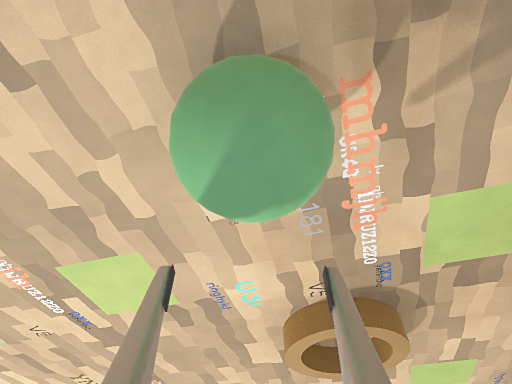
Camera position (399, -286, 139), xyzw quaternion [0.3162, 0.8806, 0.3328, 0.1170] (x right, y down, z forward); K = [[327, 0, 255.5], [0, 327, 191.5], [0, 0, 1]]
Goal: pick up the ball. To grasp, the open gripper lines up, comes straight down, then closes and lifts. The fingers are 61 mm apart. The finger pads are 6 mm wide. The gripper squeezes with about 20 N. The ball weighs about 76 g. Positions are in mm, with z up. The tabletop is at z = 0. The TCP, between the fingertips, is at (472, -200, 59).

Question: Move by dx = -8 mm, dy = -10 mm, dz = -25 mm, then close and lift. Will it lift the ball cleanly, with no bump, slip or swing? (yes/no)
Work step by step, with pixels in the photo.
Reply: Open fingertips: (180, 203) and (318, 205)
Their height above the table: 34 mm
Way in: clear.
The fingers overlap it by 11 mm from their tips.
They meet a corner or a slope.
That's too steep for friction to hold.
Answer: no

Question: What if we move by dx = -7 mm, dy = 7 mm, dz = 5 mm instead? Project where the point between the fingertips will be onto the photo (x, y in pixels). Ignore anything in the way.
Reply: (273, 281)

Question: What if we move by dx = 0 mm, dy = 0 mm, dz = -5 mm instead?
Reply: (249, 258)

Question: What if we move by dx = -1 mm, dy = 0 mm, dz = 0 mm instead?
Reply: (252, 268)

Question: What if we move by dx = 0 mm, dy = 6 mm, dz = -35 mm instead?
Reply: (258, 216)

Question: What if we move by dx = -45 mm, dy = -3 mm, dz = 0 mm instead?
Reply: (342, 216)

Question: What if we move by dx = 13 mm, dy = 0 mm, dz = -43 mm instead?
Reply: (231, 210)
